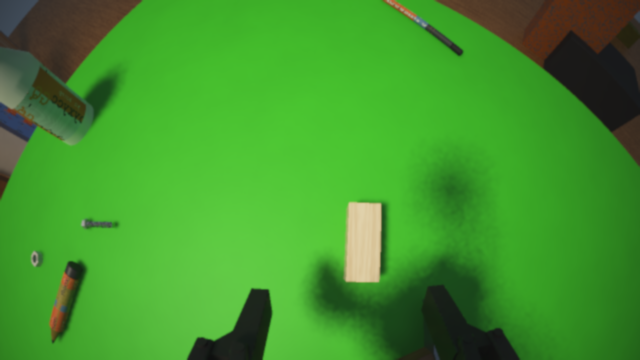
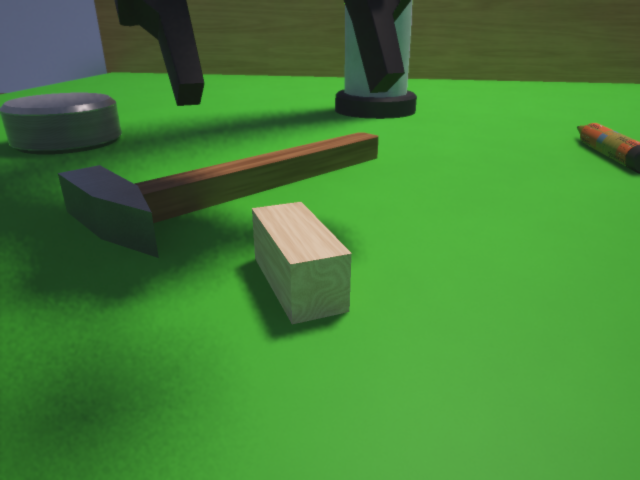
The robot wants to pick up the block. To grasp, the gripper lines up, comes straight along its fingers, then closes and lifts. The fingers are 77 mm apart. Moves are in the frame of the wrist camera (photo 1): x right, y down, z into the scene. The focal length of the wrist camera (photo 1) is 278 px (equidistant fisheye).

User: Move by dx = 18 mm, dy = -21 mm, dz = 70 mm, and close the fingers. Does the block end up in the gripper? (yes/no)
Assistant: yes

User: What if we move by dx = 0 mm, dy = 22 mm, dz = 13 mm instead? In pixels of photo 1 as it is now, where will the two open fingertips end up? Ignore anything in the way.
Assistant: [276, 327] and [412, 324]

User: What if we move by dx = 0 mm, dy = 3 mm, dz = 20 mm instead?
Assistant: [277, 291] and [412, 289]
